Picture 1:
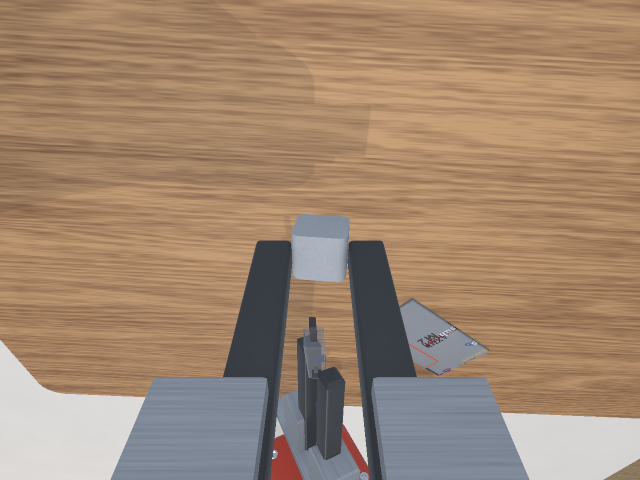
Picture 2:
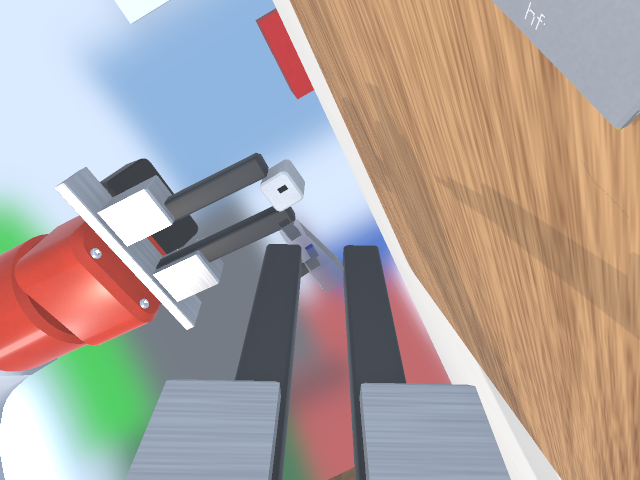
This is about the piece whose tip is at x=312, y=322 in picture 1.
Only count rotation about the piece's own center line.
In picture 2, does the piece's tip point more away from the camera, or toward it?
Away
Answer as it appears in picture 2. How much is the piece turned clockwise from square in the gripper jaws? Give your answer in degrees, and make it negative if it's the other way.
-28
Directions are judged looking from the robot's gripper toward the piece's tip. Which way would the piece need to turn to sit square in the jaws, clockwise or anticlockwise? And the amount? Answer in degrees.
Clockwise, 28 degrees
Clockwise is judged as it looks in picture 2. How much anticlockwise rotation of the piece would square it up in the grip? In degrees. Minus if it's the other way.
-28
